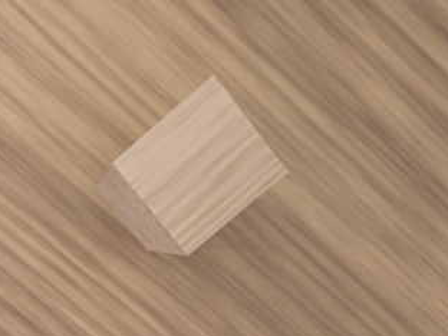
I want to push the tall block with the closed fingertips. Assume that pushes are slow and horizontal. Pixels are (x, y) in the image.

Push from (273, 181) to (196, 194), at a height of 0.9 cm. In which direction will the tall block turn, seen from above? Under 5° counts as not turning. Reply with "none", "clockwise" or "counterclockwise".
clockwise
